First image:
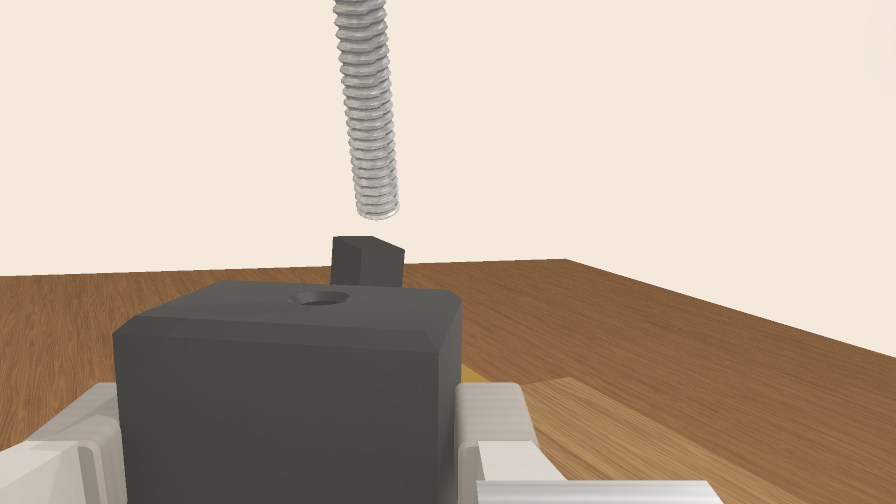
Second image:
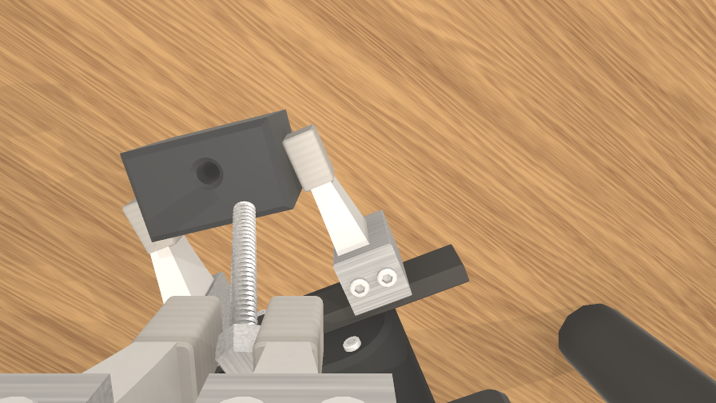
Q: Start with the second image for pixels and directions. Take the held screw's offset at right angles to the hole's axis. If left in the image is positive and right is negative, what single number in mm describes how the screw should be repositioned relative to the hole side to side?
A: +11.7 mm
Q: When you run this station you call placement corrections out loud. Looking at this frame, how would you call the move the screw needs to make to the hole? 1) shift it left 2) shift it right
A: 1
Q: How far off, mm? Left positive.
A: -11.7 mm
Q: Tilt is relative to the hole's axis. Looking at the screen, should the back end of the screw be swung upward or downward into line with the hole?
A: upward
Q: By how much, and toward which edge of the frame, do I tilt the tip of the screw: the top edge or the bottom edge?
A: 27° toward the bottom edge
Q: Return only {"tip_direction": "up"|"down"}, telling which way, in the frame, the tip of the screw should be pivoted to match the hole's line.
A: {"tip_direction": "down"}
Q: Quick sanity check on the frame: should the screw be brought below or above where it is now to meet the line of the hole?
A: Above
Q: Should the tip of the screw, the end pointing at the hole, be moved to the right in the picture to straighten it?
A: Yes
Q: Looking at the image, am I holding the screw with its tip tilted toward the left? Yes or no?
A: Yes
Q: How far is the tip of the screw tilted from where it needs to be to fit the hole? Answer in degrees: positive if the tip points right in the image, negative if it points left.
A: -9°
